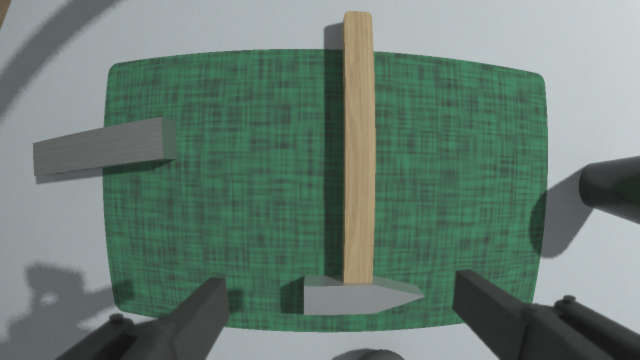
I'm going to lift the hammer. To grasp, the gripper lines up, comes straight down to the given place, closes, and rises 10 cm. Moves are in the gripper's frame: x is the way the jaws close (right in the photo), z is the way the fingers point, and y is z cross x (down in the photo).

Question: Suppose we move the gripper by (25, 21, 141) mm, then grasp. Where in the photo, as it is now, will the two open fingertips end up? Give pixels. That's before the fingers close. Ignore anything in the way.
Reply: (302, 254) and (412, 250)

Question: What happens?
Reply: It's held firmly, and lifts cleanly.
